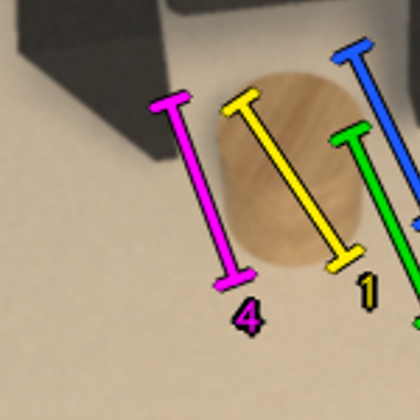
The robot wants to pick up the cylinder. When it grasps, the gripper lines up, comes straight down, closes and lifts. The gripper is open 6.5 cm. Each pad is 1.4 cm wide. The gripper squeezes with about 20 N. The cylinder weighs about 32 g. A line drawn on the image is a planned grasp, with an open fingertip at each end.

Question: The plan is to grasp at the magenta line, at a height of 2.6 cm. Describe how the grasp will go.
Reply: A finger catches its edge, and pushes it aside.
